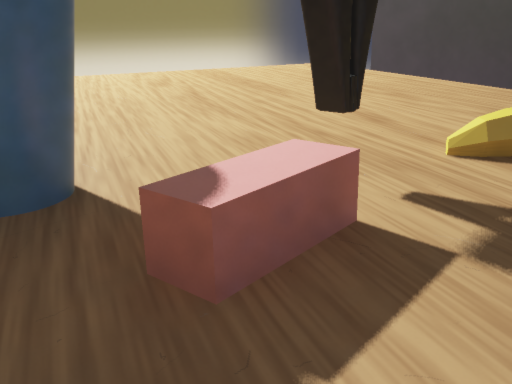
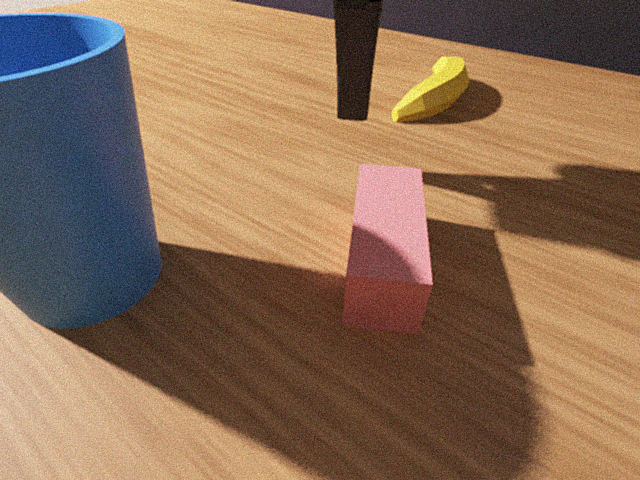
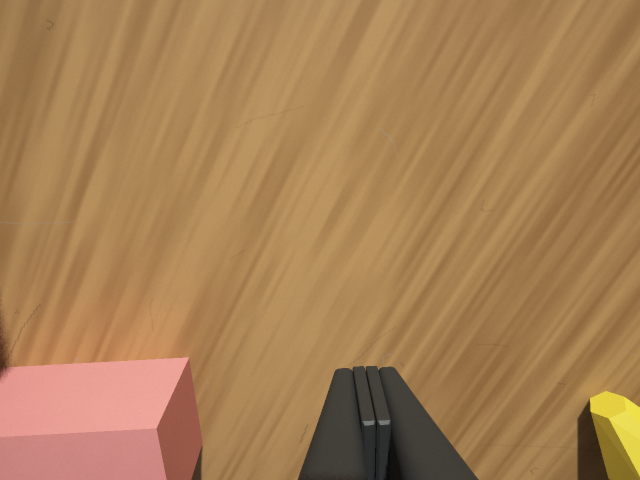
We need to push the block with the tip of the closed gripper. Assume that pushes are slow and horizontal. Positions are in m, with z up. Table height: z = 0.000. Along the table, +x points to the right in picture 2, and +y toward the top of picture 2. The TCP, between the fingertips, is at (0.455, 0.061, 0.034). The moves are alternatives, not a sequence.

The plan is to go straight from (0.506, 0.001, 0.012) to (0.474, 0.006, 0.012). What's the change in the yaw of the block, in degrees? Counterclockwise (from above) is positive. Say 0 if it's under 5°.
22

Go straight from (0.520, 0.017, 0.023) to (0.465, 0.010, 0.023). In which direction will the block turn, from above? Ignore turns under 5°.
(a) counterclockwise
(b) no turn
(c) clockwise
a

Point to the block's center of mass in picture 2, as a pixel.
(385, 238)

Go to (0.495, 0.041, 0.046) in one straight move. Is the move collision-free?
Yes

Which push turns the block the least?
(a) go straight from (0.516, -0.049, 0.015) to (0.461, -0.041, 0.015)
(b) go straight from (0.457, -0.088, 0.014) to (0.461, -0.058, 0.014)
(b)
